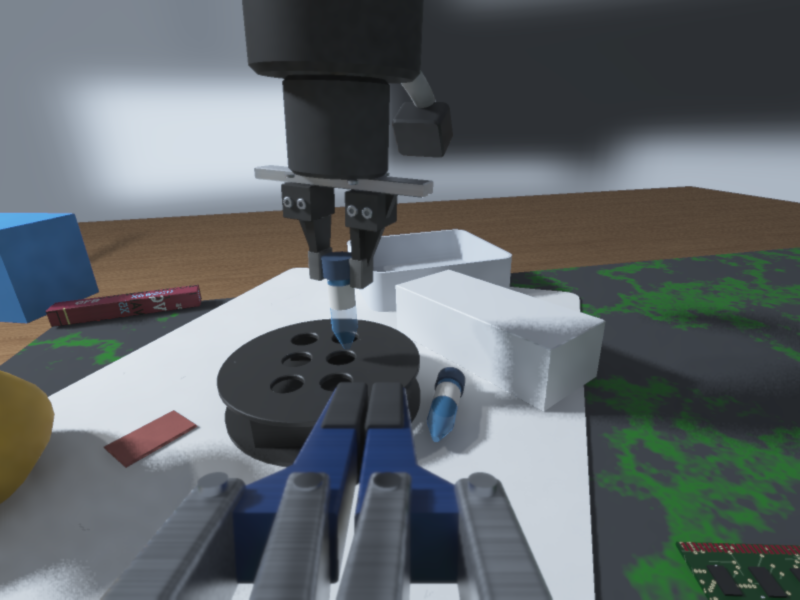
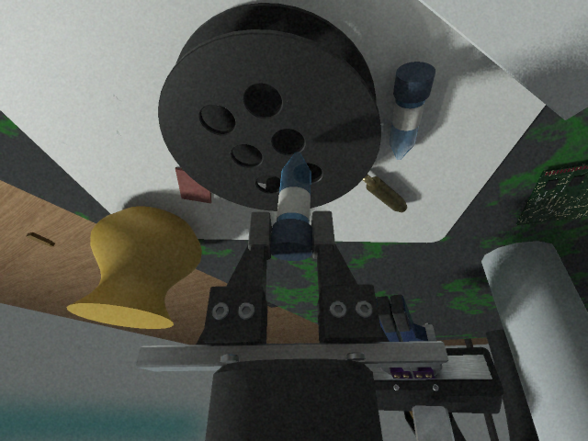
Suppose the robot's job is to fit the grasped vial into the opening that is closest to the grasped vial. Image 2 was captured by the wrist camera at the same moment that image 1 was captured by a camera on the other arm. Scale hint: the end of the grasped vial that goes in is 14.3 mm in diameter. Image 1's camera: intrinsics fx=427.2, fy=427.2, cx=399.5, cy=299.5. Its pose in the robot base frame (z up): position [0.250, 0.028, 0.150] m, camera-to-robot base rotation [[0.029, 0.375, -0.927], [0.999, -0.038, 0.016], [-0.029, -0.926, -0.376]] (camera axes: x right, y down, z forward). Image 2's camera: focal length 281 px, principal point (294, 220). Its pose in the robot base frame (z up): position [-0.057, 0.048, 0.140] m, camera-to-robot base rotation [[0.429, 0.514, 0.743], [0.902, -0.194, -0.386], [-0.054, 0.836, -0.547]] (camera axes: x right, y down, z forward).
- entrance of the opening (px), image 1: (341, 357)
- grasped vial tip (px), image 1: (347, 348)
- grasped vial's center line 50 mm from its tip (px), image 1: (338, 264)
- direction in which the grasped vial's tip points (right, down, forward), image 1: [0.04, 0.92, 0.39]
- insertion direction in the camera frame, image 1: [0.03, 0.93, 0.38]
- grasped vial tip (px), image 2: (297, 154)
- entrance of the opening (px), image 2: (288, 142)
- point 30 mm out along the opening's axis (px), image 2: (284, 187)
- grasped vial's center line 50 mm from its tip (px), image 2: (291, 241)
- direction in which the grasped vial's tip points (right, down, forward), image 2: [0.06, -0.84, 0.53]
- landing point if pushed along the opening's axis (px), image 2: (298, 144)
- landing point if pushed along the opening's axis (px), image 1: (348, 359)

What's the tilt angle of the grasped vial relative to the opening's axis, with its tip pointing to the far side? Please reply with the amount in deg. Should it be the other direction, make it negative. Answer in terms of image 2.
-0.9

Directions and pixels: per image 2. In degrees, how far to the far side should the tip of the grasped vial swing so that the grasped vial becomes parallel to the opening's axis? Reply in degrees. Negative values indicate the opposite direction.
+0.9

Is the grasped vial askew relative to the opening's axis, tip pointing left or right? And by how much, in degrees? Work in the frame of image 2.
right, 0.2°

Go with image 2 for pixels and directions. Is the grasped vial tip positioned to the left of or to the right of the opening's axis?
right

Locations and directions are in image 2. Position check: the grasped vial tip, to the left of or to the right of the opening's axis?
right

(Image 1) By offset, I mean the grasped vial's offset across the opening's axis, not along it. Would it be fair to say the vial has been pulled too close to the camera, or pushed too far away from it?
pulled

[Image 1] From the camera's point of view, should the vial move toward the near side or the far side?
Toward the far side.
